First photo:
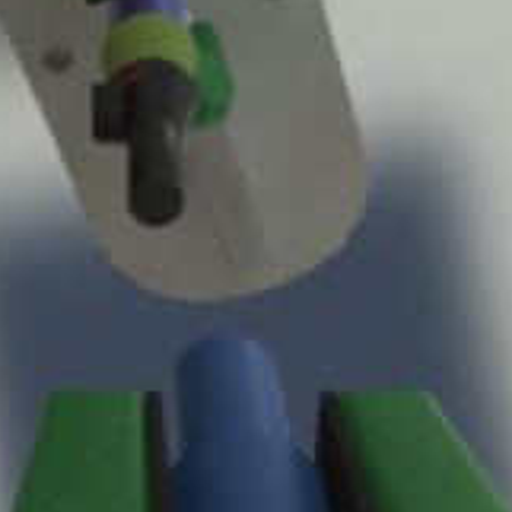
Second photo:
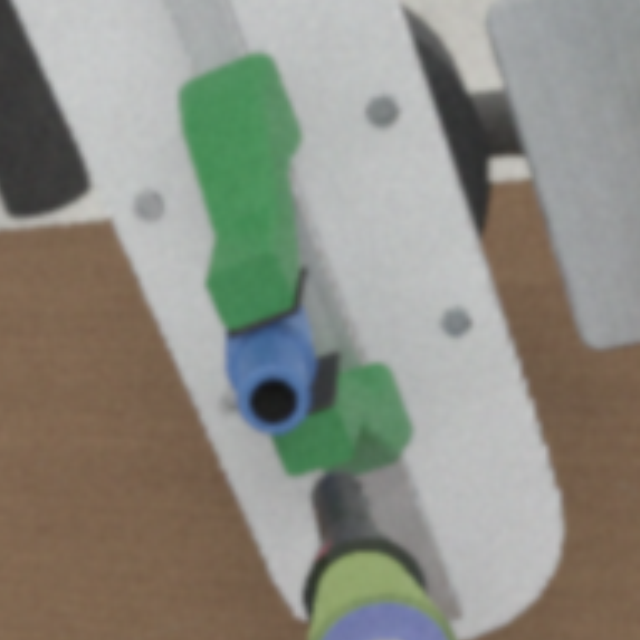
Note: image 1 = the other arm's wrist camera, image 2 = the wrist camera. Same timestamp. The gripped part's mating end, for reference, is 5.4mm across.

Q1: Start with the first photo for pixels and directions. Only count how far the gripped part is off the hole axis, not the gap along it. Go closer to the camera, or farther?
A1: Farther.
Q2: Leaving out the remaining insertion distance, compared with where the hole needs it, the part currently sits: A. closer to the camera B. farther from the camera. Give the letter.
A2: A
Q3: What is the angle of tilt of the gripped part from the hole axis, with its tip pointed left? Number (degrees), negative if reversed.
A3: 1.2
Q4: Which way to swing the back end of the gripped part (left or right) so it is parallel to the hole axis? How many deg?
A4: Left, 1.2 deg
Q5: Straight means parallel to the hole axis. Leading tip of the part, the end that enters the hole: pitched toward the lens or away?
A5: Away
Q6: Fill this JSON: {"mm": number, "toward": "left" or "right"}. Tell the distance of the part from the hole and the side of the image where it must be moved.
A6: {"mm": 4.0, "toward": "right"}
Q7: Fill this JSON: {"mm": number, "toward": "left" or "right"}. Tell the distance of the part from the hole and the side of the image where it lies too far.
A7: {"mm": 4.0, "toward": "left"}
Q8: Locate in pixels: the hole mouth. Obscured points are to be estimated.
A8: (223, 373)
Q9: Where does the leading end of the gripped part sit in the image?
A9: (156, 204)
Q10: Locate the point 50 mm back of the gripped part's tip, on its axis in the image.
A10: (146, 9)
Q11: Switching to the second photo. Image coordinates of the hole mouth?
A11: (273, 401)
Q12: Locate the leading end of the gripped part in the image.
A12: (337, 494)
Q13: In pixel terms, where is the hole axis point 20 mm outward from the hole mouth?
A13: (279, 466)
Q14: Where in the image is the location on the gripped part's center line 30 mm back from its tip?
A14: (375, 637)
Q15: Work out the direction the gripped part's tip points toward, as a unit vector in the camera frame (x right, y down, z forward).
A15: [-0.02, -0.39, 0.92]
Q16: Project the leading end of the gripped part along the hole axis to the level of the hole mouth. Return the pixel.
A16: (323, 423)
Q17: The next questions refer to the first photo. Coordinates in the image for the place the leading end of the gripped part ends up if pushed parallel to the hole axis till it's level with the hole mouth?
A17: (167, 329)
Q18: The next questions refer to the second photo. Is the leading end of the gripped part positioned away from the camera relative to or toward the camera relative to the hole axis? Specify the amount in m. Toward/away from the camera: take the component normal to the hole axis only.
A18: Away, 0.0035 m
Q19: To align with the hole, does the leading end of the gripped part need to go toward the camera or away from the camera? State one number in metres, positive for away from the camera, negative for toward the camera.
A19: -0.0035
